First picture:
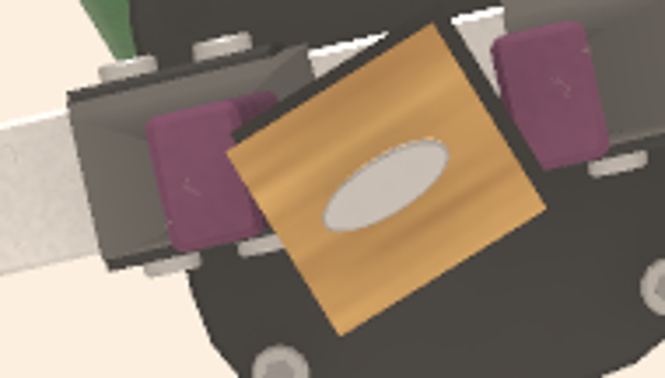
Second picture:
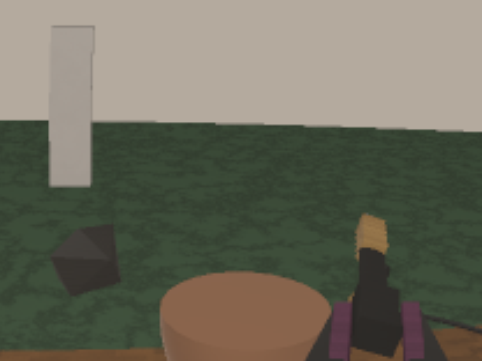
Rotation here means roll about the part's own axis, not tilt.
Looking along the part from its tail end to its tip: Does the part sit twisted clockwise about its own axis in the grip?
yes

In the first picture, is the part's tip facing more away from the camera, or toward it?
toward

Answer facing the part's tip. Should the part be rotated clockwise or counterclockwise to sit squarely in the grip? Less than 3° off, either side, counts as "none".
clockwise
